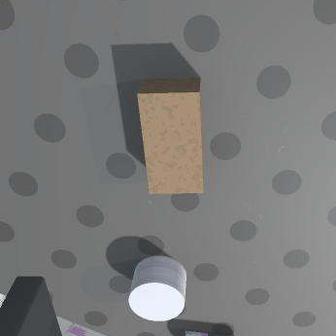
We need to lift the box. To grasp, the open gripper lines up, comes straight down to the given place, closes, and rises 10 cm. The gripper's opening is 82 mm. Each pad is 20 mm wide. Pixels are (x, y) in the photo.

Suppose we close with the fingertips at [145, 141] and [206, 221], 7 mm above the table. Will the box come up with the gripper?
No
